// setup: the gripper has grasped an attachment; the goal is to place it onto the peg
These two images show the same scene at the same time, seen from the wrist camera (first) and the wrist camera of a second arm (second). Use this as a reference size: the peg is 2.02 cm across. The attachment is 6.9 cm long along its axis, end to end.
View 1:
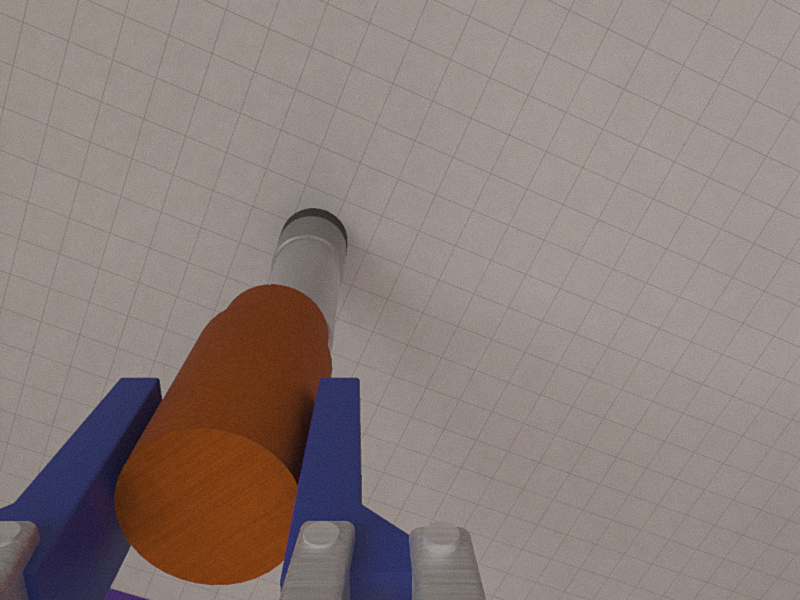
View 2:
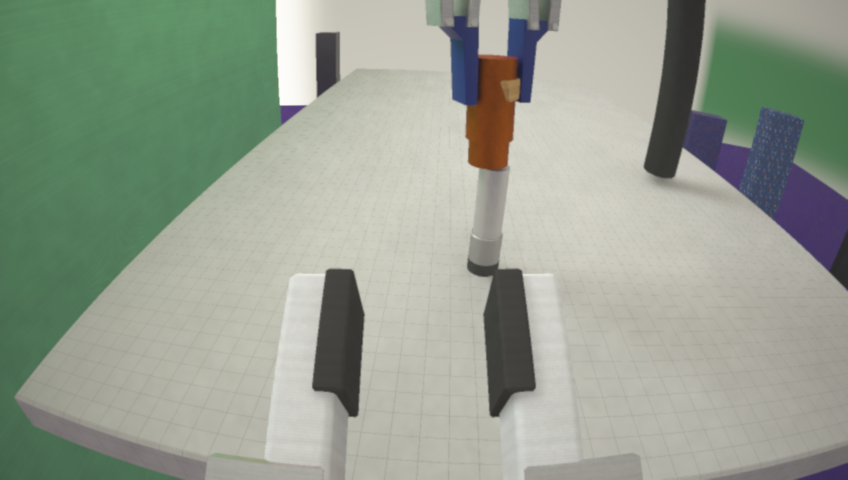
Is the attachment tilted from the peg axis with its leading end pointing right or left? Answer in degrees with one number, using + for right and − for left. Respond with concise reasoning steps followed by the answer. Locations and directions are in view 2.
Leading end at (487, 162)
50 mm back along its center line: (491, 86)
If it were straight, that would be at (495, 86)
The difference has a component of 3.4 px left
At about 1.64 px/mm, that's 3.4 / 1.64 = 2.1 mm
Its rear end leans asin(2.1 / 50) = 2° that way, so its leading end points right
=> 2
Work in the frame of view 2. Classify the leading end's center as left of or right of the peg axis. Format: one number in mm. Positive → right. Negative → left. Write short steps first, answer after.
Leading end at (487, 162), peg at (494, 165)
Gap along the axis ≈ 1.4 mm
Pushed straight on, it lands at (487, 164)
Its miss has a component of 7.2 px left
Scale that way ≈ 1.54 px/mm
Offset = 7.2 / 1.54 = 4.7 mm
=> -4.7
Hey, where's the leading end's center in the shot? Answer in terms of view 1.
(275, 334)
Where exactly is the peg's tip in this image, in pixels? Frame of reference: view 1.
(292, 341)
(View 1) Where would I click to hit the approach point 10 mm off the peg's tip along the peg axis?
(287, 359)
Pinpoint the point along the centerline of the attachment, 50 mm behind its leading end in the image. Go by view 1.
(233, 446)
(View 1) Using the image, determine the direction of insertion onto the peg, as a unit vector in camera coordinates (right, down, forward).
[-0.03, -0.39, 0.92]
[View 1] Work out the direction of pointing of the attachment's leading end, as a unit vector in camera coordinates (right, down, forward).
[0.00, -0.37, 0.93]
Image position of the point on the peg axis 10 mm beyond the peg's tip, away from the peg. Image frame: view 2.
(496, 151)
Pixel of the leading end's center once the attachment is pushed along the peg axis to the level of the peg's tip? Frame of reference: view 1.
(275, 331)
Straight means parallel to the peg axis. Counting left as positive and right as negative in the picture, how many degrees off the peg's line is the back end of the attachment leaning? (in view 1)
2°
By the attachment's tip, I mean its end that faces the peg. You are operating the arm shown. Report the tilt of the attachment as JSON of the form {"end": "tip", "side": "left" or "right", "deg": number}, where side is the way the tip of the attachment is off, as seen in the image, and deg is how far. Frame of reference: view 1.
{"end": "tip", "side": "right", "deg": 2}
